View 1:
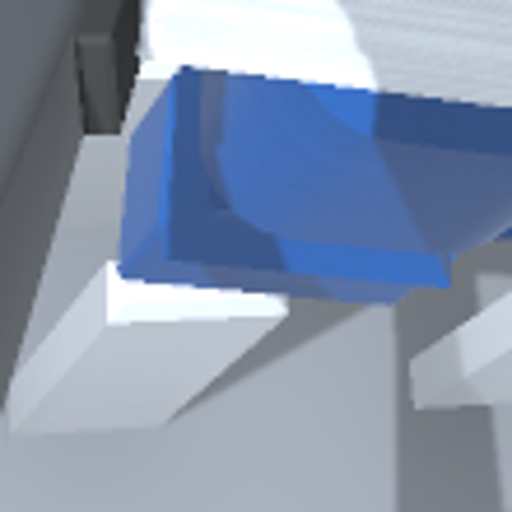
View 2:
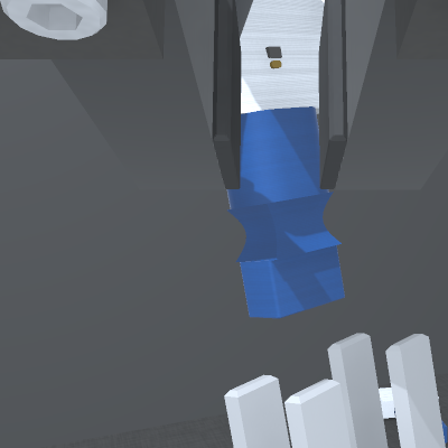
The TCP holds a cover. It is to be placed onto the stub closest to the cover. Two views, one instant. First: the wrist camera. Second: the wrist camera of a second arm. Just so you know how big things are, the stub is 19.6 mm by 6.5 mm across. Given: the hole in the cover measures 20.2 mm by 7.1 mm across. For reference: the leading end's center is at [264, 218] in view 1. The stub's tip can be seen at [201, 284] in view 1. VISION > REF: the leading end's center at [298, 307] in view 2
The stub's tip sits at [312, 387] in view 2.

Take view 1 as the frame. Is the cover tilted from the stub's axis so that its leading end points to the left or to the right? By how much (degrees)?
Left, 0.2 degrees

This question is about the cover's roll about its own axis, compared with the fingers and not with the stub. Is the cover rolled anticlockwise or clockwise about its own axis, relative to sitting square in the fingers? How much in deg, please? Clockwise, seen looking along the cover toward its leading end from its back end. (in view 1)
Anticlockwise, 0.3 degrees

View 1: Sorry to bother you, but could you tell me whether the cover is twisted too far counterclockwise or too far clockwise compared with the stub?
Clockwise

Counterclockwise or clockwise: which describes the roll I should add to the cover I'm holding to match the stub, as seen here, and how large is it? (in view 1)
Counterclockwise, 7.6°.
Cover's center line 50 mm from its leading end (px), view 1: [439, 39]
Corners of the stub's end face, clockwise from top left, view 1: [125, 272], [274, 266], [276, 296], [126, 303]
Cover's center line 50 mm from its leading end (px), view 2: [270, 142]
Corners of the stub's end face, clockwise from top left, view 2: [290, 395], [324, 379], [332, 379], [299, 396]
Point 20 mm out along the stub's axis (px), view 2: [301, 324]
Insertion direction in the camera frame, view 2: [0.17, 0.98, 0.11]
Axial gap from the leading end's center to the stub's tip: 25.4 mm
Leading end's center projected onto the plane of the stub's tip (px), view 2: [311, 387]
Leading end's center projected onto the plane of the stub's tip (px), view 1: [200, 284]

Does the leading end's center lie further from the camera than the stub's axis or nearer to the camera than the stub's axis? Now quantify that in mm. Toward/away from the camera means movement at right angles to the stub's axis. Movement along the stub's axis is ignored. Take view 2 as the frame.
Nearer, 0.1 mm
